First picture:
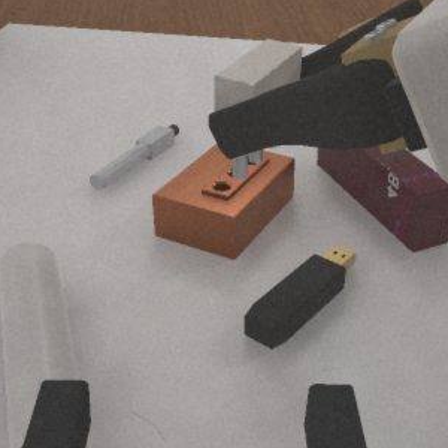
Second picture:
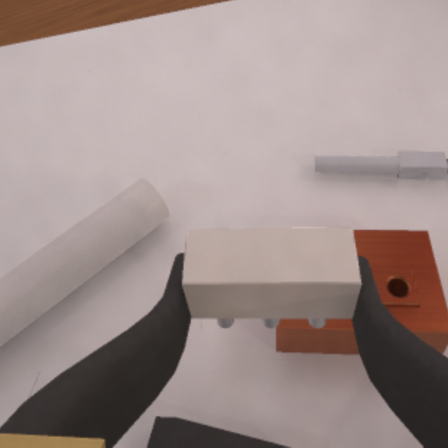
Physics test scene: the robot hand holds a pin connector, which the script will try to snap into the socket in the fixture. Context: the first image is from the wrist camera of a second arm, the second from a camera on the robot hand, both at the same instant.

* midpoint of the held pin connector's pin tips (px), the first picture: (255, 159)

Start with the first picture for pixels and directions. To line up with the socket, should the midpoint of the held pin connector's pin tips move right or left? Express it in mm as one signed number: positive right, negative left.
-6.9
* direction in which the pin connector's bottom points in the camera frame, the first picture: [-0.06, 0.84, 0.55]
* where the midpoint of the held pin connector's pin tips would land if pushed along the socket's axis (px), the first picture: (255, 221)
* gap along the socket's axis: 24.7 mm
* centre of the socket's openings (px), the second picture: (359, 285)
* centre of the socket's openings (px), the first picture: (236, 172)

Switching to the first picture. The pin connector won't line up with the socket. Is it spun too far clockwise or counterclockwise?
It's spun 2° too far counterclockwise.
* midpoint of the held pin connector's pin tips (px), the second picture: (270, 319)

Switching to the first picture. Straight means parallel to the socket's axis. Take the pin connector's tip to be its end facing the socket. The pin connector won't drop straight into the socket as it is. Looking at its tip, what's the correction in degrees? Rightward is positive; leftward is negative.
+2°
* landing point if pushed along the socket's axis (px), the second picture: (271, 356)

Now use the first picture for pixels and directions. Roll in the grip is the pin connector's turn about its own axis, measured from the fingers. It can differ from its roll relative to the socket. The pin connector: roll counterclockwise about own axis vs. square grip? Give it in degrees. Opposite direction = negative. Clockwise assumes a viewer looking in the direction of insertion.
2
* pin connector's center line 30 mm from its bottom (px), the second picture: (269, 266)

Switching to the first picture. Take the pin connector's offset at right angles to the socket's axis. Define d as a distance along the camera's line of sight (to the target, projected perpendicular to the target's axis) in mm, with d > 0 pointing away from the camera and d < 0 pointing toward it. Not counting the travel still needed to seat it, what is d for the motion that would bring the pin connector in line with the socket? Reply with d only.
35.7

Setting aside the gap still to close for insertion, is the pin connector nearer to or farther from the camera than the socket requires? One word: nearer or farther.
nearer
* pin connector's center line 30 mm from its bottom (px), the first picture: (260, 76)
